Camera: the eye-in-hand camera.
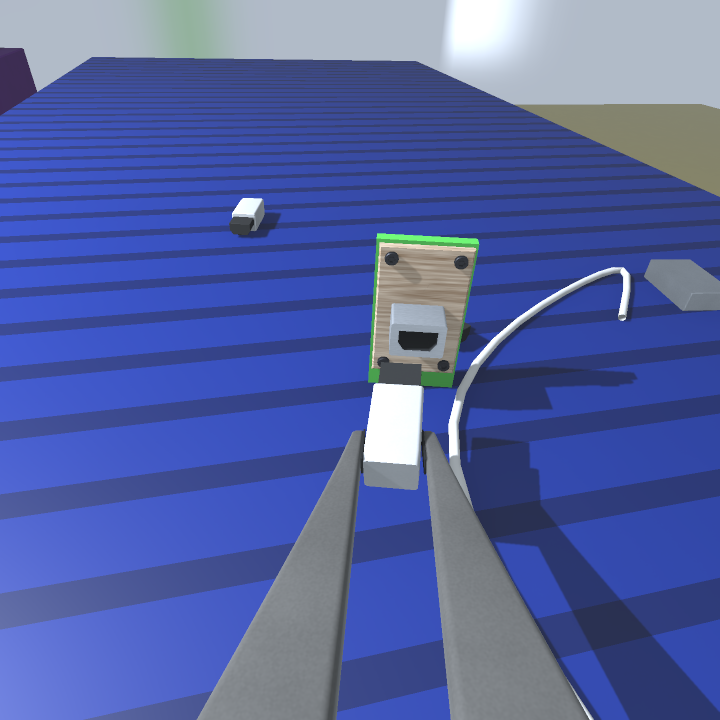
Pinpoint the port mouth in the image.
(417, 341)

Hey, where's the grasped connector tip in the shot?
(401, 371)

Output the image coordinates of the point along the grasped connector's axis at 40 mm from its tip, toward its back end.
(393, 452)

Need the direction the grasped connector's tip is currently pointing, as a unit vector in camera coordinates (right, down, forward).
[0.13, -0.67, 0.73]

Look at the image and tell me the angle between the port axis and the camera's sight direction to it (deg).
35 degrees

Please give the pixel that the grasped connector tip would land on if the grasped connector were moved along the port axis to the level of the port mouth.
(400, 341)

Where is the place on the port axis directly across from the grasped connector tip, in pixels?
(419, 370)

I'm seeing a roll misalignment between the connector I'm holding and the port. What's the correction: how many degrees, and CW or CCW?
4° CW

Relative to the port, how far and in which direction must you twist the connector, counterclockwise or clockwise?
Twist it 4° clockwise.

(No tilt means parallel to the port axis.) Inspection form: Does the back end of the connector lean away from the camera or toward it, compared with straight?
The back end leans 5° away from the camera.

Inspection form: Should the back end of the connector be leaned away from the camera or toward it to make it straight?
The back end should be leaned 5° toward the camera.

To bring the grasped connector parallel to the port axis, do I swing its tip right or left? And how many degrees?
Left, 5 degrees

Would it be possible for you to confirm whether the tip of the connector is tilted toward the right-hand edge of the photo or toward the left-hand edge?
It is tilted toward the right-hand edge.
